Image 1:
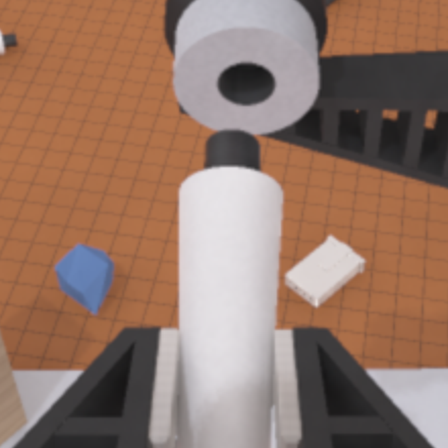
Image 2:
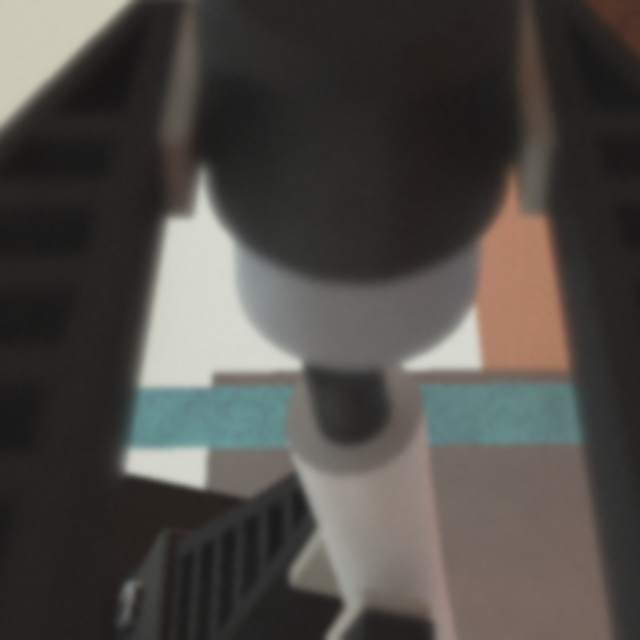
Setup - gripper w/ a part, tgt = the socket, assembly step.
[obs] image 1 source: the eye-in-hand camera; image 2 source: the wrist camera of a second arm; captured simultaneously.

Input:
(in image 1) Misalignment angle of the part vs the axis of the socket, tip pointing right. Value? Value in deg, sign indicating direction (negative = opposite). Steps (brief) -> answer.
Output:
Tip at (232, 144)
30 mm back along its center line: (224, 426)
If it were straight, that would be at (231, 406)
The difference has a component of 7.9 px left
At about 11.68 px/mm, that's 7.9 / 11.68 = 0.7 mm
Its back end leans asin(0.7 / 30) = 1° that way, so its tip points right
Answer: 1

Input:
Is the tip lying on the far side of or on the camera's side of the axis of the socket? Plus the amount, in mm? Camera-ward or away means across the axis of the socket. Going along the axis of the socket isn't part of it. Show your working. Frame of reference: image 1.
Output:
Image 1: tip at (232, 144), socket at (246, 84)
Image 2: tip at (340, 357), socket at (357, 269)
Let g be the gap along the axis, d the offset away from image 1's camera, and s the offset to the right in image 1
s ≈ -1.5 mm
In image 1 it looks 6.1 mm out along the axis: 0.68 g + 0.73 d + 0.01 s = 6.1
In image 2 it looks -1.2 mm across the axis (right is positive): 1.0 d + 0.03 s = -1.2
Solving: g = 10.2 mm, d = -1.2 mm
Answer: 1.2 mm to the camera's side

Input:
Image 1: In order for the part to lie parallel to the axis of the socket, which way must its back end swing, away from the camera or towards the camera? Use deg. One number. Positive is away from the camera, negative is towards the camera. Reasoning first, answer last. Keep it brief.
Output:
If it were straight, the part would be seen about 47° from end-on
It's seen about 55° from end-on
Its back end leans 55 - 47 = 8° away from the camera, so its tip points towards the camera
Answer: -8
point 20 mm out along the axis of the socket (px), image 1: (247, 225)
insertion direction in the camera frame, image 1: [-0.03, -0.79, 0.61]
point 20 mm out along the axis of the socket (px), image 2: (356, 463)
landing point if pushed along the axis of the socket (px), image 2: (340, 253)
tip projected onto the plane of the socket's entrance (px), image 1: (233, 76)

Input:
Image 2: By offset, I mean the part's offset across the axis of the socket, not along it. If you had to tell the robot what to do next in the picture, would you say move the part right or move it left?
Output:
I'd say move it right.
